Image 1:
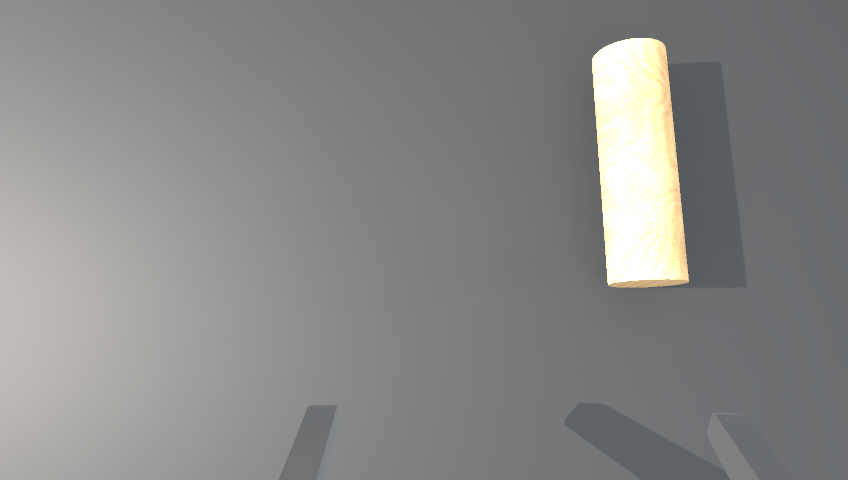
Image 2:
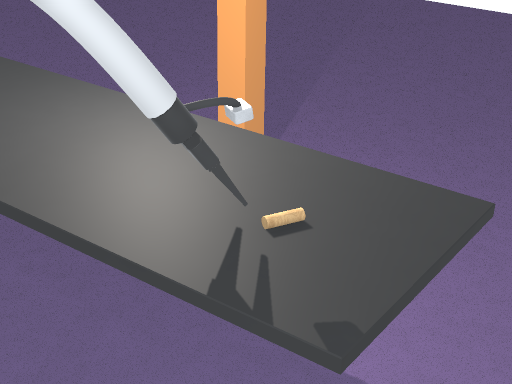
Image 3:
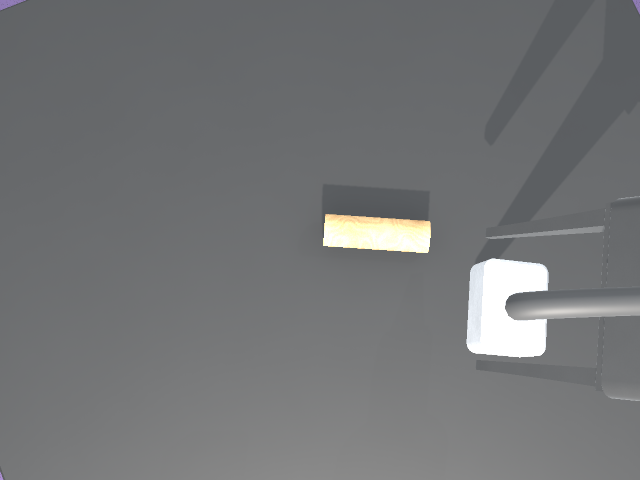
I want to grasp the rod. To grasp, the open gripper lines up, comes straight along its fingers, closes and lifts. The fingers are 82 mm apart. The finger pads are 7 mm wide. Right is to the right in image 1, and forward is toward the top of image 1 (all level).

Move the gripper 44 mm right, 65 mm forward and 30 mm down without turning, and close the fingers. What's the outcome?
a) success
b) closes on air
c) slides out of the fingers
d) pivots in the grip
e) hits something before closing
c

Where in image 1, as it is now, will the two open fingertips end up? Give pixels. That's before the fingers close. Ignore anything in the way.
(512, 176) and (796, 177)

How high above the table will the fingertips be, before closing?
24 mm

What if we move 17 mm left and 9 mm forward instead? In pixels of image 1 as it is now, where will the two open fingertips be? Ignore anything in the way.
(267, 372) and (629, 379)

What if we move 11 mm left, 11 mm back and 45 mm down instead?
(328, 433) and (604, 440)
